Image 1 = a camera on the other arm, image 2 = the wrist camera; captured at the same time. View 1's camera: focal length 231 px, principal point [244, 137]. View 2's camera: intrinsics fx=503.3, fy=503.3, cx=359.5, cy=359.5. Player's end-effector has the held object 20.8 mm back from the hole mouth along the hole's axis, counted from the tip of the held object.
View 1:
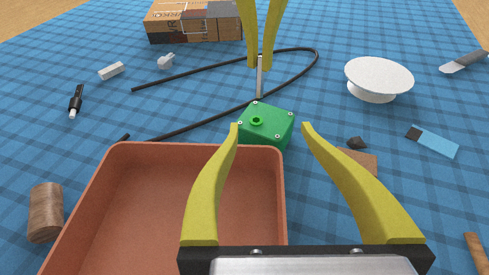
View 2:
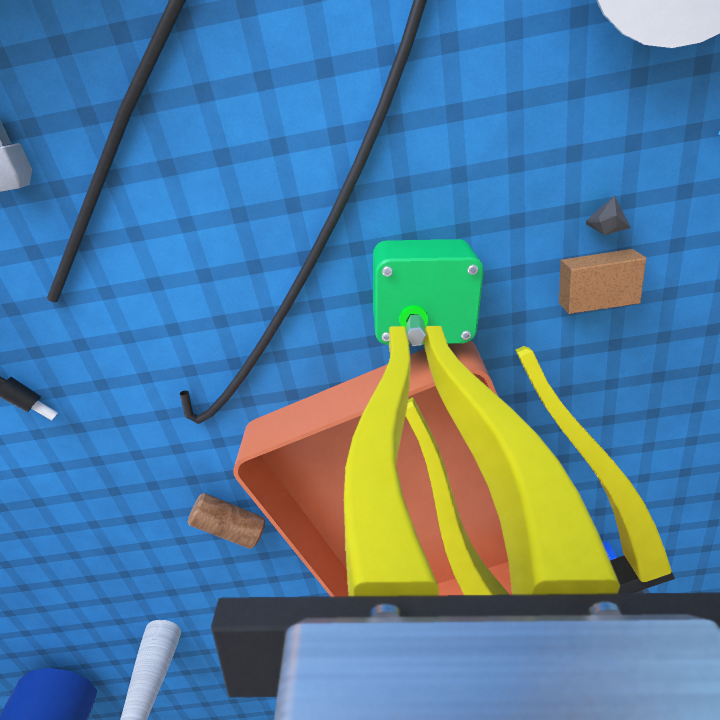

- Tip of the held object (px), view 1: [259, 97]
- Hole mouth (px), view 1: [256, 119]
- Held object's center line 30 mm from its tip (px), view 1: [260, 64]
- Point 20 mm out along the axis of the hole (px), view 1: [256, 104]
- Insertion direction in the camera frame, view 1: [0.02, 0.66, 0.75]
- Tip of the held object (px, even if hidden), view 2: [415, 321]
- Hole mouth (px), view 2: [414, 320]
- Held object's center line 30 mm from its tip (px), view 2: [415, 333]
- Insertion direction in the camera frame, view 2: [-0.02, -0.50, 0.87]
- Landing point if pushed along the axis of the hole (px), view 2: [410, 302]
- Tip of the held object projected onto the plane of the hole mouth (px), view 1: [258, 113]
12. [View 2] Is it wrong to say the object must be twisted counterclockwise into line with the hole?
Yes
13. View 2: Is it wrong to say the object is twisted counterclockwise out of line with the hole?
No
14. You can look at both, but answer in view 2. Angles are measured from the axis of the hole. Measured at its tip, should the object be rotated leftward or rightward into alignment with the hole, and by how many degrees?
Leftward, 2.0°
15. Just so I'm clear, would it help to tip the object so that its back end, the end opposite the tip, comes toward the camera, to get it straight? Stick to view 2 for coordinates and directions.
No
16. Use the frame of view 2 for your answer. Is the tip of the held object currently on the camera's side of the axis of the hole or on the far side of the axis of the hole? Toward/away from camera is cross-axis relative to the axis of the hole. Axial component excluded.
Camera's side
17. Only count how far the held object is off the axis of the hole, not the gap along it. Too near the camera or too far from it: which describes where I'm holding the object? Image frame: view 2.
Too near the camera.
